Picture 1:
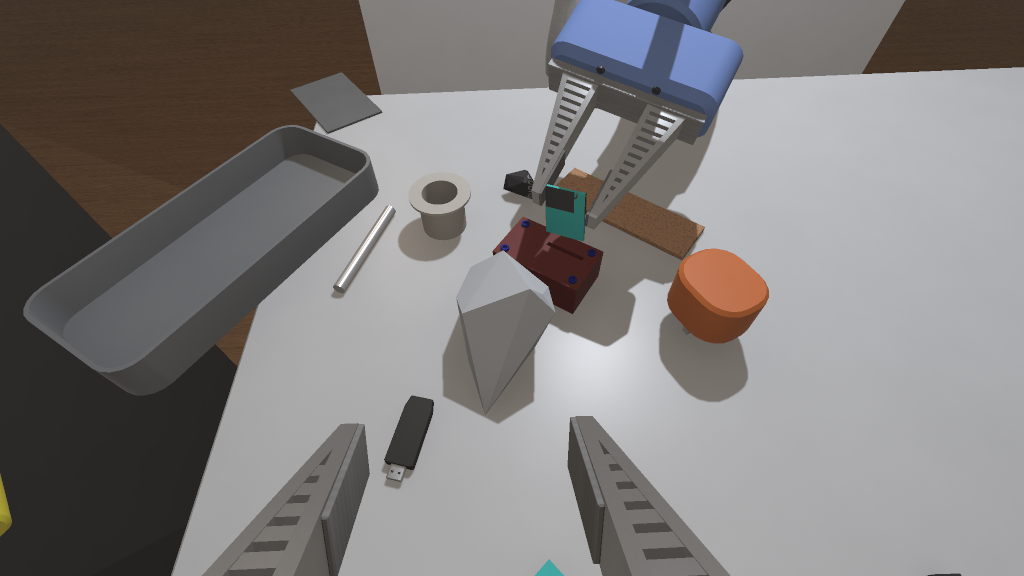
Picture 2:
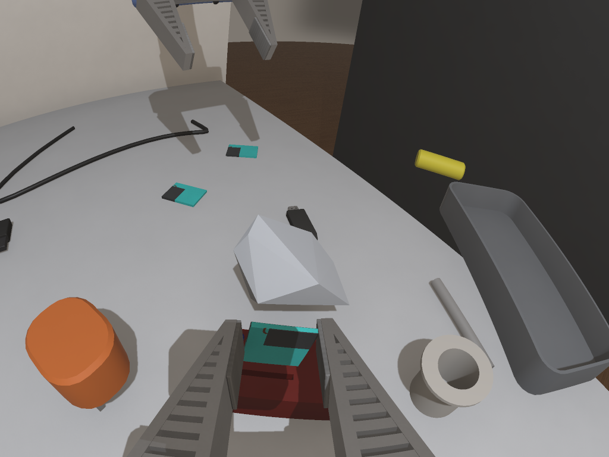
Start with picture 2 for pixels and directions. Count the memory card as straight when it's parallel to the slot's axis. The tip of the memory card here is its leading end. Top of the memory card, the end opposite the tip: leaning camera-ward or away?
Camera-ward

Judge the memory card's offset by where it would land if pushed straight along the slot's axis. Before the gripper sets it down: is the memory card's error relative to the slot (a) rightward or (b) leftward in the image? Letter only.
a

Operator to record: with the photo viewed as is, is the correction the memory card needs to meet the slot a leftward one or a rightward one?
Leftward

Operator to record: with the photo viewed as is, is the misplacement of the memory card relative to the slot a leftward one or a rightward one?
Rightward

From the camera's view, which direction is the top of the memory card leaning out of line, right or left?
Right

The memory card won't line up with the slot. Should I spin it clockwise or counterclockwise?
Spin it 3.9° clockwise.

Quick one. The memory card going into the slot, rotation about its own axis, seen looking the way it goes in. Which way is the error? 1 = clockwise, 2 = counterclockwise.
2
